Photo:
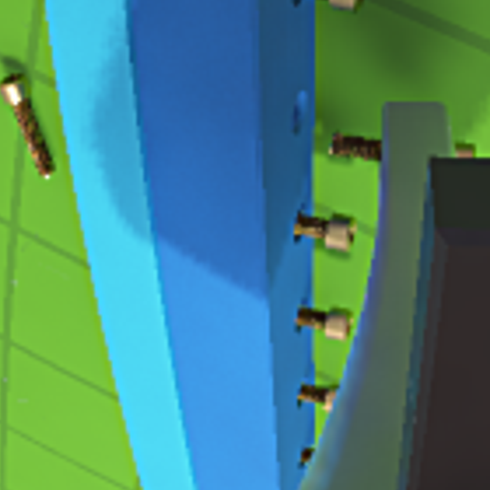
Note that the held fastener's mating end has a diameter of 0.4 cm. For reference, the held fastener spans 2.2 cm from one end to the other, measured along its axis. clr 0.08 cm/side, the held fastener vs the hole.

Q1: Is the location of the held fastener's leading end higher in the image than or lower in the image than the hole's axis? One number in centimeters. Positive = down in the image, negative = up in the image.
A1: 0.38
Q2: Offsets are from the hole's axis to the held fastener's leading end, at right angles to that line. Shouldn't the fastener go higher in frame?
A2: Yes
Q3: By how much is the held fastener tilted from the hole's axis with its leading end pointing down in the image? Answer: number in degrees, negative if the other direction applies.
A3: 2
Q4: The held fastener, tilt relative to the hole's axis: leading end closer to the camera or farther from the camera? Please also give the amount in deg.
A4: Hard to tell from this view: somewhere between 19° closer and 15° farther. A closer look or another angle would help.
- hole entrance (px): x=299, y=113
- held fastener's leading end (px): x=333, y=143
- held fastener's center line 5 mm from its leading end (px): x=364, y=148
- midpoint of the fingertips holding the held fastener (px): x=412, y=137
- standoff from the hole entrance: 0.64 cm
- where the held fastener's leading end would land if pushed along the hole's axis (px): x=294, y=136
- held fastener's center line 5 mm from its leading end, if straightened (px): x=364, y=149
